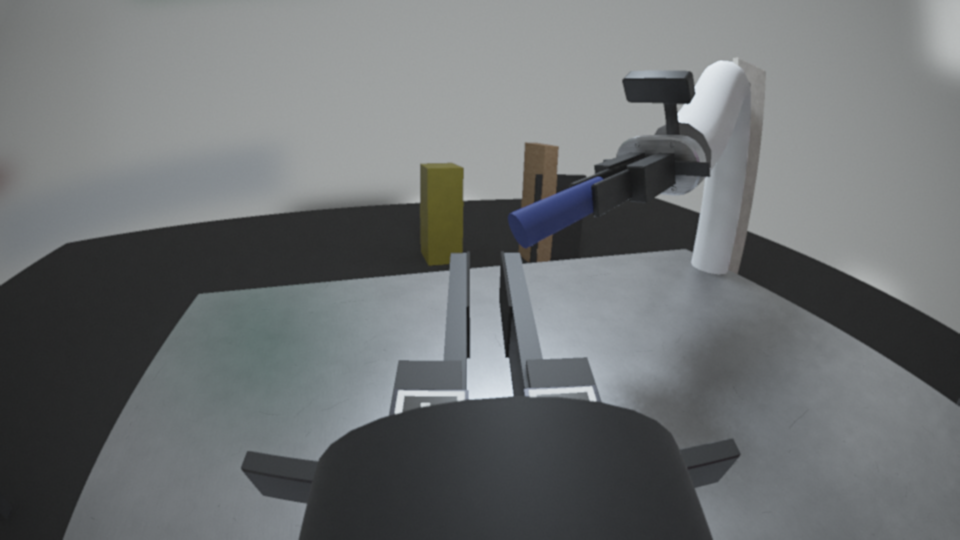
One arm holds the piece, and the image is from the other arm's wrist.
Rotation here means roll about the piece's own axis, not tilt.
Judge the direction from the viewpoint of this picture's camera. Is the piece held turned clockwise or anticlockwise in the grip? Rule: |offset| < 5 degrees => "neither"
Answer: Anticlockwise
